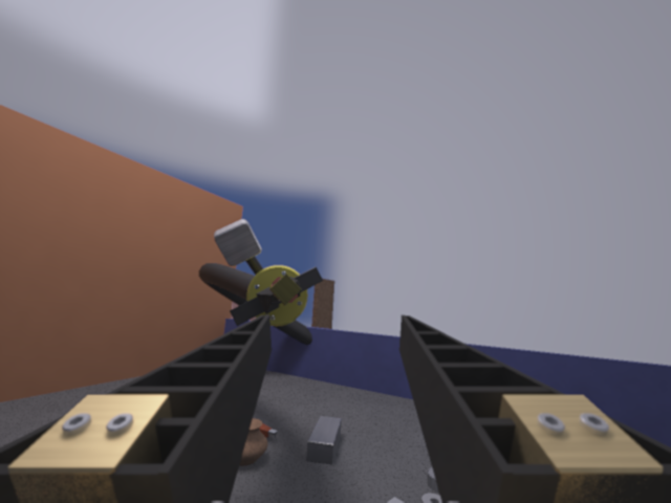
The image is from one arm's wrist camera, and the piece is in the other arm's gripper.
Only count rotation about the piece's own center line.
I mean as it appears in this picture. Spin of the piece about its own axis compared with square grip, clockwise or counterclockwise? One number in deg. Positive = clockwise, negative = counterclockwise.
-16
